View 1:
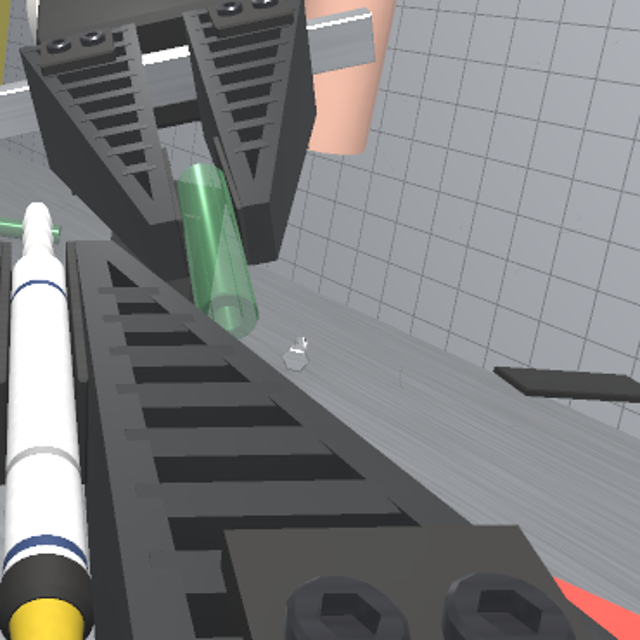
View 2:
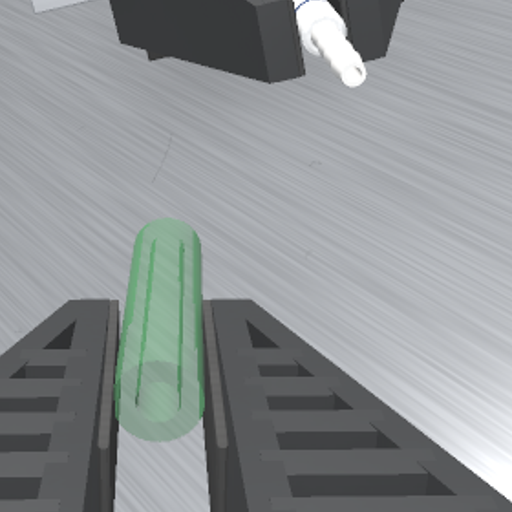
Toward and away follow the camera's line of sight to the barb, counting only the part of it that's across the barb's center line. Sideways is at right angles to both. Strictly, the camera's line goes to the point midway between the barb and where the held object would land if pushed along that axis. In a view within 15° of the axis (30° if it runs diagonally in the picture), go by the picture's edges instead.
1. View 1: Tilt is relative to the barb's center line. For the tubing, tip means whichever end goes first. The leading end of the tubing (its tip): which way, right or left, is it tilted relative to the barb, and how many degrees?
Left, 5°
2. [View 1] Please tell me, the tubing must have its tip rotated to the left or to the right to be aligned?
To the right.
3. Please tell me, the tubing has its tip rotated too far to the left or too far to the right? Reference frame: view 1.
Too far to the left.
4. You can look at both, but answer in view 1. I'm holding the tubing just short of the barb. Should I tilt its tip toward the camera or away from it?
Toward the camera.
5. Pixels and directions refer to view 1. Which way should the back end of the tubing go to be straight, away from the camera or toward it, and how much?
Away from the camera, 6 degrees.
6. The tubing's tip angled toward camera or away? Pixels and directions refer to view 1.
away
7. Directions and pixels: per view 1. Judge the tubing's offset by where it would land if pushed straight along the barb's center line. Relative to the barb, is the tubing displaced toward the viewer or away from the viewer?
Away from the viewer
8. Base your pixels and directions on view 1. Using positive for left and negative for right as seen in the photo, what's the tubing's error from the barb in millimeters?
-23.7 mm
